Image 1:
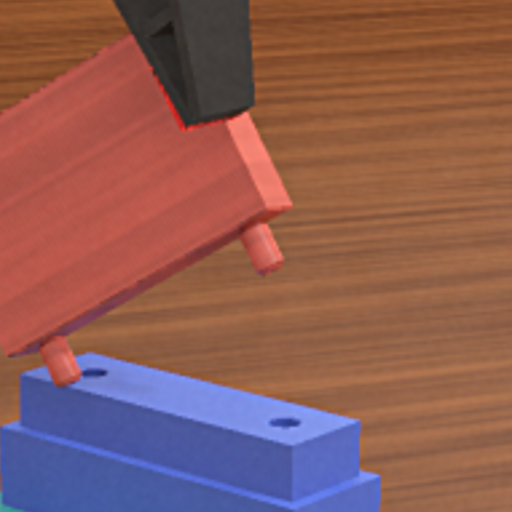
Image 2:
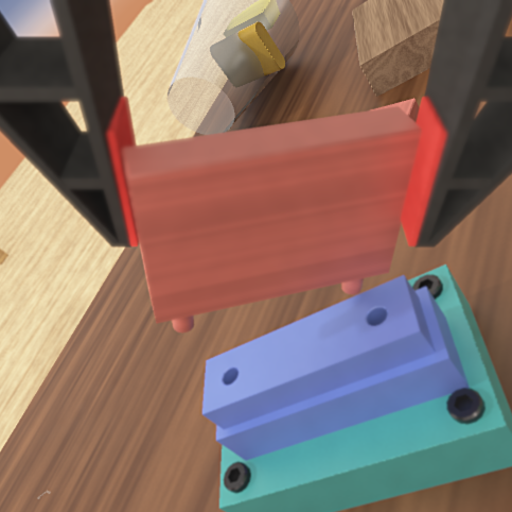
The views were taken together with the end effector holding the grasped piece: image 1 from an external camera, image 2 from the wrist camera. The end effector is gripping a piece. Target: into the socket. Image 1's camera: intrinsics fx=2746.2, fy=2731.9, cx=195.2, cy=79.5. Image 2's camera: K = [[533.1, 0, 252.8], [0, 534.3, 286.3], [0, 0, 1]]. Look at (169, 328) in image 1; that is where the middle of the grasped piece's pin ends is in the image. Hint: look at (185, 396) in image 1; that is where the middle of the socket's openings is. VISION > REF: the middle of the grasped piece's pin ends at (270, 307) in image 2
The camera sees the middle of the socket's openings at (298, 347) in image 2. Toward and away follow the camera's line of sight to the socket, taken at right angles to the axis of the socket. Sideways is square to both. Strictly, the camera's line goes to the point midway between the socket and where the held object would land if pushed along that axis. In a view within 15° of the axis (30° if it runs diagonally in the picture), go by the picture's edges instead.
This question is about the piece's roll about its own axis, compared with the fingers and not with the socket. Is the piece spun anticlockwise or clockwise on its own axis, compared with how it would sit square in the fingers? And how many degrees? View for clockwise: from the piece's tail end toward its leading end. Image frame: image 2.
17 degrees anticlockwise
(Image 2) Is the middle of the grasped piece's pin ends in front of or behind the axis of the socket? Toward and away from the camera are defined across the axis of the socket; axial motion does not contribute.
behind
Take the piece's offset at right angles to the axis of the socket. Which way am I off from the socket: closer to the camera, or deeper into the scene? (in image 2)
Deeper into the scene.
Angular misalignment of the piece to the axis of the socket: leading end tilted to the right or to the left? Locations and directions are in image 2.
left
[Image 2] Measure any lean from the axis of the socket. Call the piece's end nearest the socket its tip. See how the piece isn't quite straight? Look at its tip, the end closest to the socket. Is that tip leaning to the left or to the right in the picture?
Left
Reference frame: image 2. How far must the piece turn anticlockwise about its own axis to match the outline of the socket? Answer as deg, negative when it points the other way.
-17
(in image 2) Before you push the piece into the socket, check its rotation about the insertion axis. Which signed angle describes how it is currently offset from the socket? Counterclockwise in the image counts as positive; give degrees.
+17°
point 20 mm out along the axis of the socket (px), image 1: (185, 253)
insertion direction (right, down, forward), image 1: [0.00, 0.98, 0.18]
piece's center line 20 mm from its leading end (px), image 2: (273, 227)
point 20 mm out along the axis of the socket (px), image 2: (242, 291)
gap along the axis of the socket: 10 mm
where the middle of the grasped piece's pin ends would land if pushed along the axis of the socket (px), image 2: (297, 335)
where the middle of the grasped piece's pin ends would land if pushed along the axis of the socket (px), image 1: (169, 402)
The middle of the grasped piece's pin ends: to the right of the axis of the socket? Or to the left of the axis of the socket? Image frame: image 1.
left
